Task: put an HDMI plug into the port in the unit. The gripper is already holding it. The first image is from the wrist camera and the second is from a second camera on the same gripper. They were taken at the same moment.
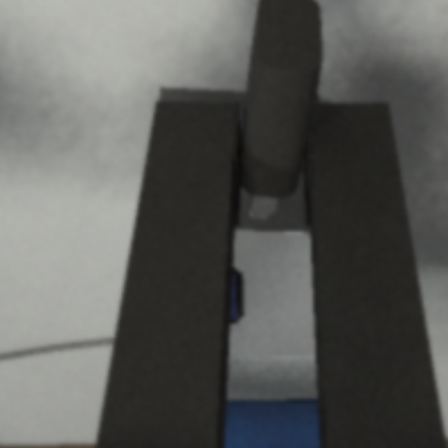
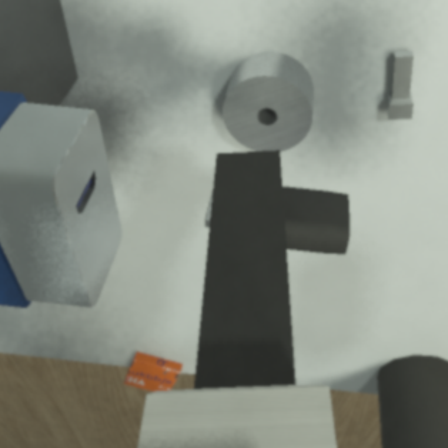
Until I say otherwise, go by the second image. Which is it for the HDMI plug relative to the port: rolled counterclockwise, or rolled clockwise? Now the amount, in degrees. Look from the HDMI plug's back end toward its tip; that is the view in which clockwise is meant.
Clockwise, 3°
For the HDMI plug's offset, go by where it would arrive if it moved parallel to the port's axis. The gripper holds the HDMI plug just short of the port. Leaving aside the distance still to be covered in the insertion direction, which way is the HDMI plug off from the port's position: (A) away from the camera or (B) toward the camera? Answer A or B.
A
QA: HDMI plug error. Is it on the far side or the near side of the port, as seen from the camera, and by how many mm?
Far side, 3.9 mm
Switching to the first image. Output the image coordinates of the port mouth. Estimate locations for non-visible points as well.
(232, 294)
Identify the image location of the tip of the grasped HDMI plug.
(263, 189)
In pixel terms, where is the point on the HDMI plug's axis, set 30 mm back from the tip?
(283, 68)
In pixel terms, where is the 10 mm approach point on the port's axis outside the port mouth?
(236, 268)
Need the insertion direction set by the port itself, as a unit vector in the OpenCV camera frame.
[-0.13, 0.66, 0.74]
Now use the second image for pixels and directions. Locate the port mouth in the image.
(87, 193)
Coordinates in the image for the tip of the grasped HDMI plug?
(208, 208)
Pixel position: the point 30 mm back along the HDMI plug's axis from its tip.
(317, 220)
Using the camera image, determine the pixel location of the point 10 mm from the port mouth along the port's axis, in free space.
(124, 197)
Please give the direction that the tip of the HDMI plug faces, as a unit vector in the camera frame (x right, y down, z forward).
[-0.99, -0.11, 0.02]
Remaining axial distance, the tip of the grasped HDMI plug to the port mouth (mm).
32.4 mm
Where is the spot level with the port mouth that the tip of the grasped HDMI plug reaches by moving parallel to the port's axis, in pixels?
(92, 196)
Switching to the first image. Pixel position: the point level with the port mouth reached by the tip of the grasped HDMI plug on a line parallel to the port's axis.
(247, 285)
